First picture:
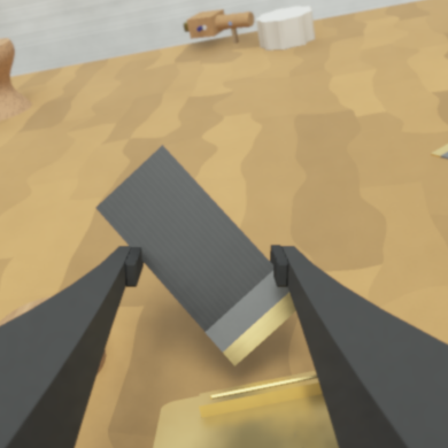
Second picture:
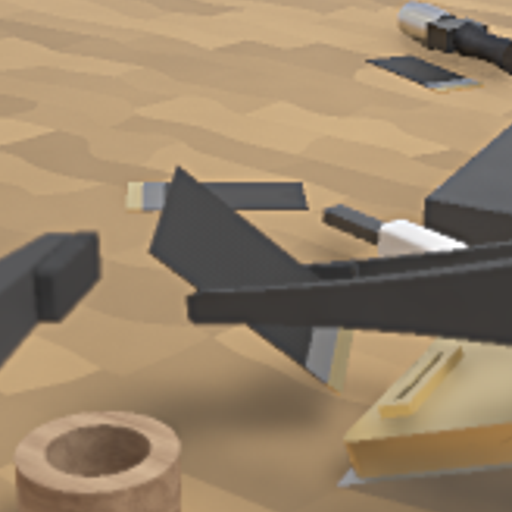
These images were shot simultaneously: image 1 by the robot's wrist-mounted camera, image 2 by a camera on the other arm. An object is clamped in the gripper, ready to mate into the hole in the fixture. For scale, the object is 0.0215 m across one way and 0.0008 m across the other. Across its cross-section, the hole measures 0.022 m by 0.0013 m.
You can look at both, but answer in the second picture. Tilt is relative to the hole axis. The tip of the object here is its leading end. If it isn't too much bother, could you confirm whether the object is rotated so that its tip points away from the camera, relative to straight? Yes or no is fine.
Yes
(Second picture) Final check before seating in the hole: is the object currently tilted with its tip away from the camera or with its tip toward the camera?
It is tilted with its tip 20° away from the camera.
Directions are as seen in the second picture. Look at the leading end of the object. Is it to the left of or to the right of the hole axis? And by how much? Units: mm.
left, 12.0 mm
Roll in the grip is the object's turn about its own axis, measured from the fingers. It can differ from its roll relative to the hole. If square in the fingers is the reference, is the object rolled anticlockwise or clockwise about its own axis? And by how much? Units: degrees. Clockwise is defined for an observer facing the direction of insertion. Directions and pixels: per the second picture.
clockwise, 11°
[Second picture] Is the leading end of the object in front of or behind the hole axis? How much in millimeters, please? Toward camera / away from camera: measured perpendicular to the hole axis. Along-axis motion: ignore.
behind, 11.0 mm
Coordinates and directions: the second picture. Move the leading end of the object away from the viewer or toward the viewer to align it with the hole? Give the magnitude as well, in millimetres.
toward, 11.0 mm
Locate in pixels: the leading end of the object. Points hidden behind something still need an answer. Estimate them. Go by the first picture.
(270, 333)
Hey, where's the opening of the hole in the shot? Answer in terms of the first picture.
(265, 386)
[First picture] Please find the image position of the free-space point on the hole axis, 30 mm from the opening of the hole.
(235, 240)
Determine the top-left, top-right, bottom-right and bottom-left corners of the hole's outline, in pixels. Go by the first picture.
(211, 396), (319, 374), (320, 376), (211, 398)
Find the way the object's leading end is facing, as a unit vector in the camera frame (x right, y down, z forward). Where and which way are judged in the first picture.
[0.66, 0.74, -0.14]
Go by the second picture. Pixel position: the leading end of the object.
(349, 351)
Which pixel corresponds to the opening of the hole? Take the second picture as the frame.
(420, 374)
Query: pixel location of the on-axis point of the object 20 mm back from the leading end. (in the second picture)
(277, 295)
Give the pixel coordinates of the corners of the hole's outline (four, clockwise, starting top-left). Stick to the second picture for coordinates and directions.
(438, 352), (444, 351), (401, 398), (395, 399)
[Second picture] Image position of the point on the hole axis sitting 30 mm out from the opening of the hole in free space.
(375, 227)
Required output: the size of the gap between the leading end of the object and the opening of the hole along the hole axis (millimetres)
5.7 mm
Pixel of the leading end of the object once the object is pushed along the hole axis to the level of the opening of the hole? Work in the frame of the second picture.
(357, 377)
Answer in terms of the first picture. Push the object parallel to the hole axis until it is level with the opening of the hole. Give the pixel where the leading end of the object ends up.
(275, 357)
